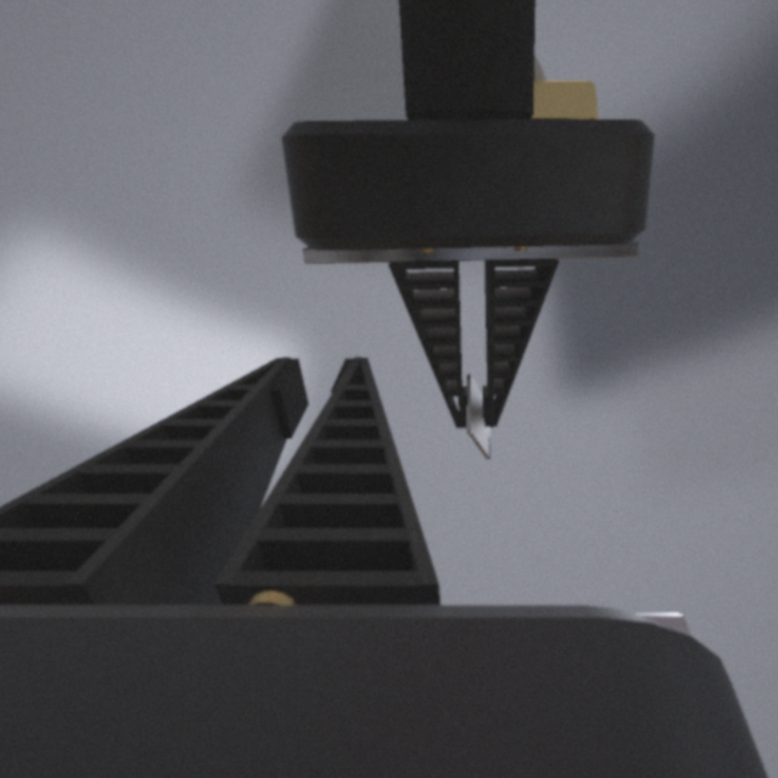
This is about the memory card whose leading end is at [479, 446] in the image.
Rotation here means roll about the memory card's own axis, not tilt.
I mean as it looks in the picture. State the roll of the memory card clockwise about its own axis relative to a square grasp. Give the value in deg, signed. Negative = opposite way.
-22
